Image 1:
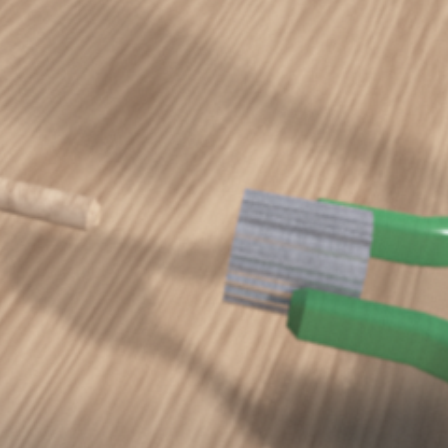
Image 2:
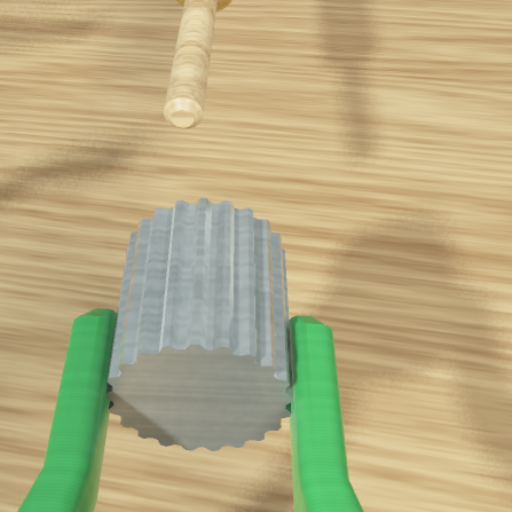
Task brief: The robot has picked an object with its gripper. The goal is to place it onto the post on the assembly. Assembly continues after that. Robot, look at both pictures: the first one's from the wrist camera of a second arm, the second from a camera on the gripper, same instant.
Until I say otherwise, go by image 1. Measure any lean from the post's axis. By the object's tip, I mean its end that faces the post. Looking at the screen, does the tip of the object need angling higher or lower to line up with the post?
Higher
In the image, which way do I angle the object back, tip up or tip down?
Tip up
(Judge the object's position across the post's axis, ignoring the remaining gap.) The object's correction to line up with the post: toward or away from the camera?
Toward
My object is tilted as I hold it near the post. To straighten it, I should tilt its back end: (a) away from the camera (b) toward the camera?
b
